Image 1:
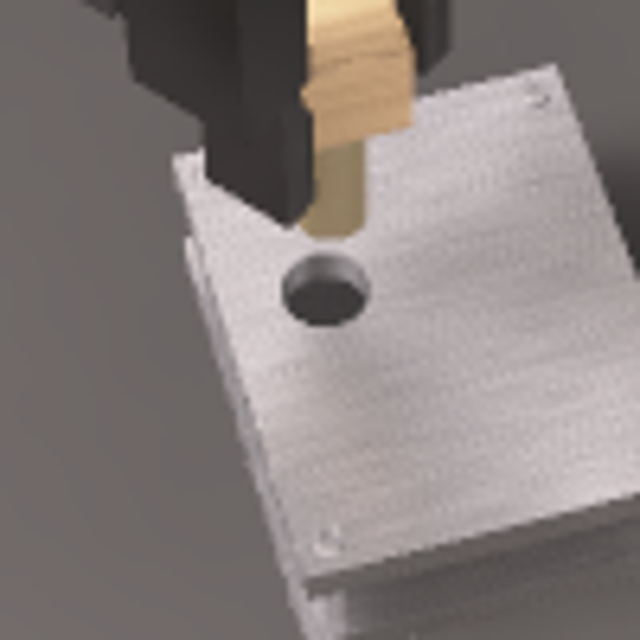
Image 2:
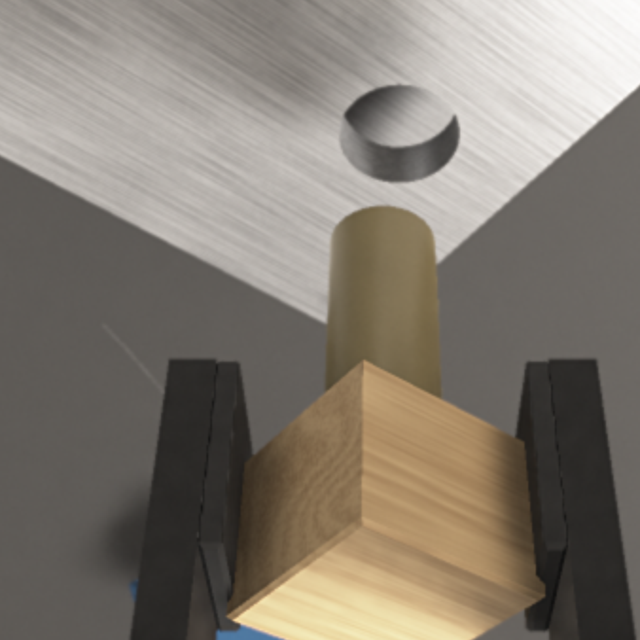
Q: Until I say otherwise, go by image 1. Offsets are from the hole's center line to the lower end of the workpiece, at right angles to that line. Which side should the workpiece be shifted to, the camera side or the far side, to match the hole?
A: The camera side, 1.6 mm.
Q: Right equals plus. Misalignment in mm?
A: 1.5 mm
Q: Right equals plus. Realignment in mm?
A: -1.5 mm
